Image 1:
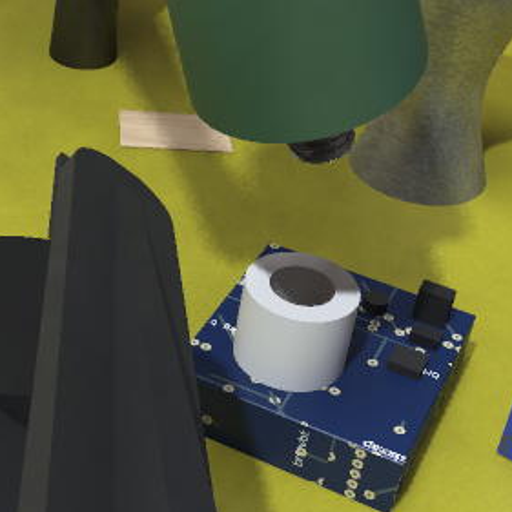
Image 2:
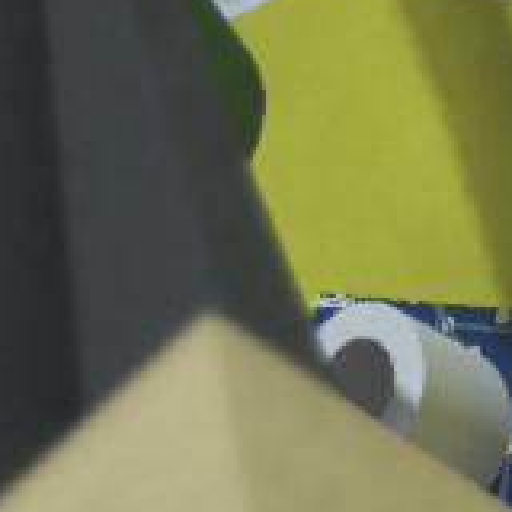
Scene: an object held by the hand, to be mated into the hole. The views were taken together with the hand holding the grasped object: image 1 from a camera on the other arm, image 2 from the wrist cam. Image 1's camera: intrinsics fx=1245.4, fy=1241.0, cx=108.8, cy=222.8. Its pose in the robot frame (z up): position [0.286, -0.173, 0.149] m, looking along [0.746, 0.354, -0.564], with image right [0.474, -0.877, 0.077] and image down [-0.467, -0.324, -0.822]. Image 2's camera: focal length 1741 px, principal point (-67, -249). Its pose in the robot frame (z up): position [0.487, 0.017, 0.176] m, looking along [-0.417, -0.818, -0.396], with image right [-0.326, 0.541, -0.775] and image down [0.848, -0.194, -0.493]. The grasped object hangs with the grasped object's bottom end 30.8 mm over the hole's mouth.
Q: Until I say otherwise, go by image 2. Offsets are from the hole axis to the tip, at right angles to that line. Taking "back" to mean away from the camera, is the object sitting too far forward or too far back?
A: too far back

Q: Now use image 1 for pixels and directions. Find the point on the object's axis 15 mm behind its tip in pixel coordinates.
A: (304, 61)

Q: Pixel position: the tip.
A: (322, 144)

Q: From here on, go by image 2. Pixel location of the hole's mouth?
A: (356, 385)

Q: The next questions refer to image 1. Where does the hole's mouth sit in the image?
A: (302, 285)

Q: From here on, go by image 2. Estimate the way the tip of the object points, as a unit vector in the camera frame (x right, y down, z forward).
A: [0.50, 0.72, 0.48]

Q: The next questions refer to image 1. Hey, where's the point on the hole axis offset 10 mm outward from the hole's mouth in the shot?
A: (312, 236)

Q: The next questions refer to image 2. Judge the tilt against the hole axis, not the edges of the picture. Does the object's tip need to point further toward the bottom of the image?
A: No

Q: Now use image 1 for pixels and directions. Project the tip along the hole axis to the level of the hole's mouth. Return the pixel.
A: (289, 308)

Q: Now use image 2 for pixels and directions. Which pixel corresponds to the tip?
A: (173, 220)

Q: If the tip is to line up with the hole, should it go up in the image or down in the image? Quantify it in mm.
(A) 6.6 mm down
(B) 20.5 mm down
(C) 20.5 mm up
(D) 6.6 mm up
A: A

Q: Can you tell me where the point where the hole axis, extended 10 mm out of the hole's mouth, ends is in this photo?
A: (294, 353)

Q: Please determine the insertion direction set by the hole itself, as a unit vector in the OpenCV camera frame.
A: [0.77, 0.49, 0.40]

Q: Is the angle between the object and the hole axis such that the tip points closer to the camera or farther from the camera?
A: farther

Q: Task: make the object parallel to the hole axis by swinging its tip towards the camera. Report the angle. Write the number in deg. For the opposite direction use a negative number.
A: 11.1

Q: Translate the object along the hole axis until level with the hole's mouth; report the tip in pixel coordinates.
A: (367, 324)
